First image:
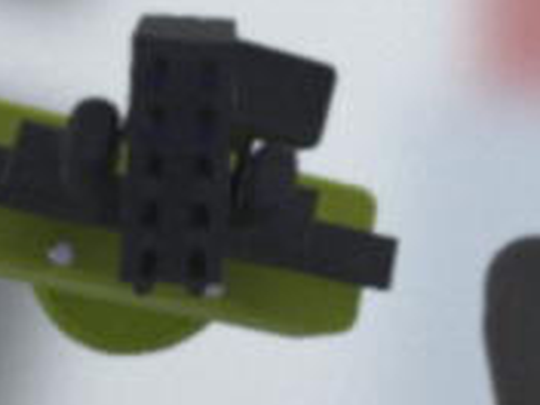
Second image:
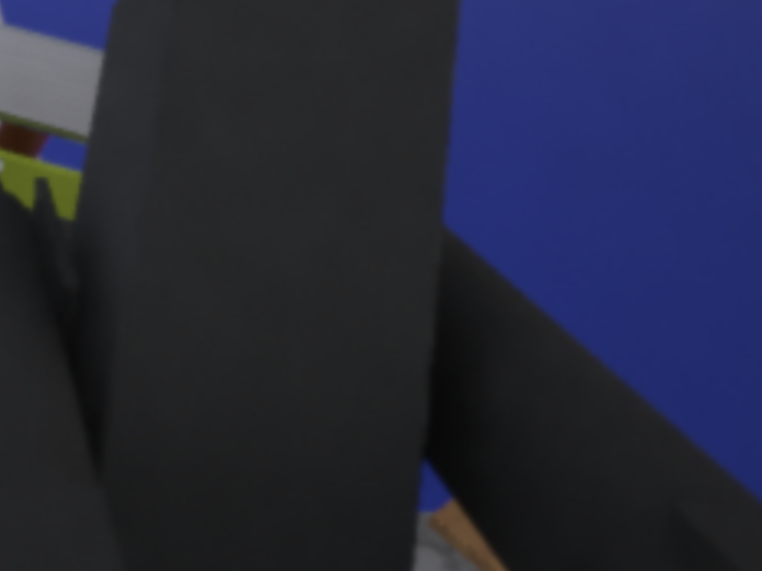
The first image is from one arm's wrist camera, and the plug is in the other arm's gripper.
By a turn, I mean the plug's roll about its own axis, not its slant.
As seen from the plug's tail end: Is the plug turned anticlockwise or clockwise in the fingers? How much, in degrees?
Clockwise, 12°
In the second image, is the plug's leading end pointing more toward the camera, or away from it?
Away
